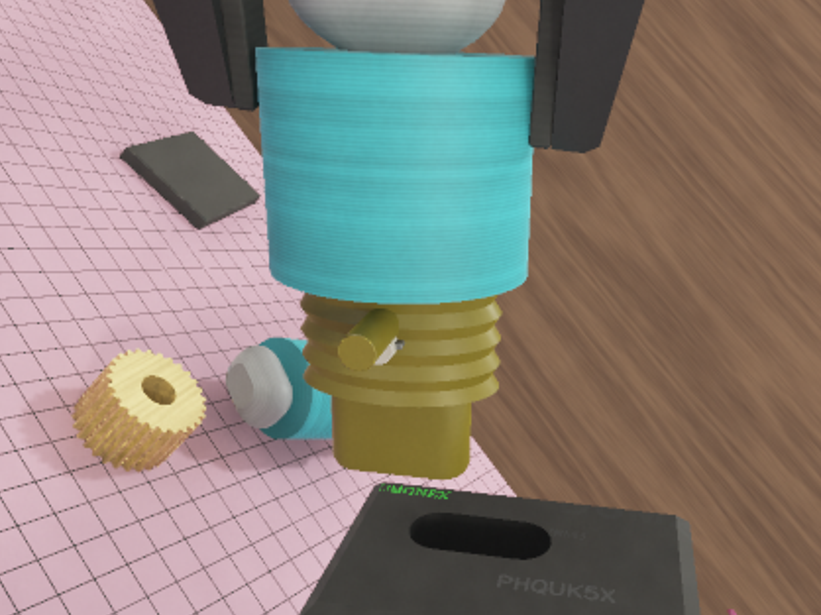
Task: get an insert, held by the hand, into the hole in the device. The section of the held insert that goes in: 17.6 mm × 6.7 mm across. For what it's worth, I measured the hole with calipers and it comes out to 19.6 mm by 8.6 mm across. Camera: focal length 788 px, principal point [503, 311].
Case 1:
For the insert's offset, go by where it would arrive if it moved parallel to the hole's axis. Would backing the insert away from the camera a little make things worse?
No

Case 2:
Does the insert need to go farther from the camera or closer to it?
Farther from the camera, by 2.4 mm.

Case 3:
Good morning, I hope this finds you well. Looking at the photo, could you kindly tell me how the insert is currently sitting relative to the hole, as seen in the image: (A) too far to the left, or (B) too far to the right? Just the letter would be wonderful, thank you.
A
